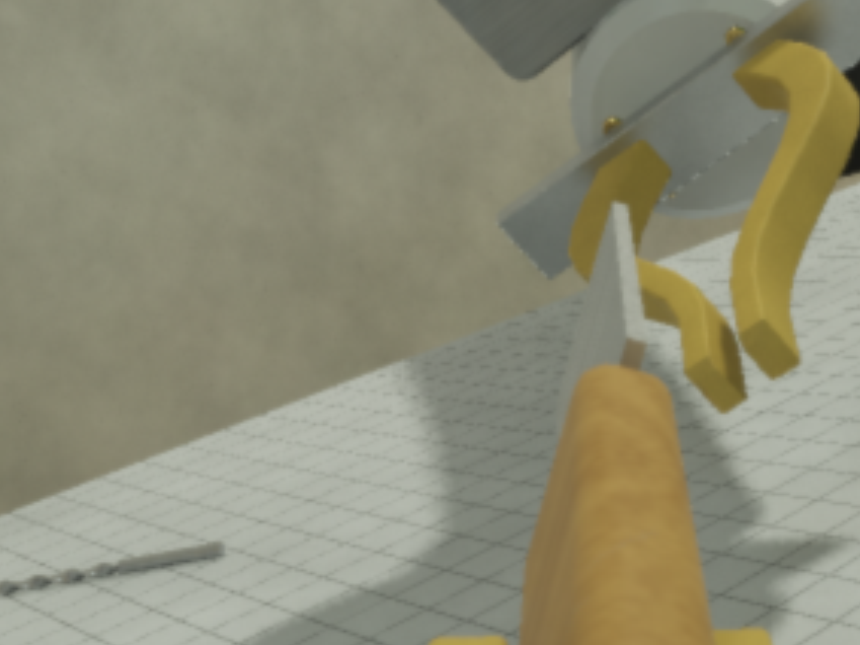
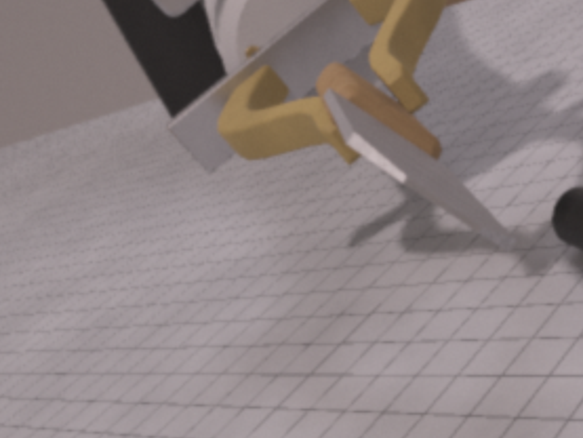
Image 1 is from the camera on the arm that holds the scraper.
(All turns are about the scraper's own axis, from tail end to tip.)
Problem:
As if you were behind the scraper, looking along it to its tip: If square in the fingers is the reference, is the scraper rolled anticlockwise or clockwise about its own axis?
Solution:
Clockwise

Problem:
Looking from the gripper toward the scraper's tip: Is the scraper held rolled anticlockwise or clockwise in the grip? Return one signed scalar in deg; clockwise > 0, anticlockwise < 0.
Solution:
17

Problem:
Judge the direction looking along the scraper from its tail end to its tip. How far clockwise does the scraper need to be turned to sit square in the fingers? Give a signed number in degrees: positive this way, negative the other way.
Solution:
-17

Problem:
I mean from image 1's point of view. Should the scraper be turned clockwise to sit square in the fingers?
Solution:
No
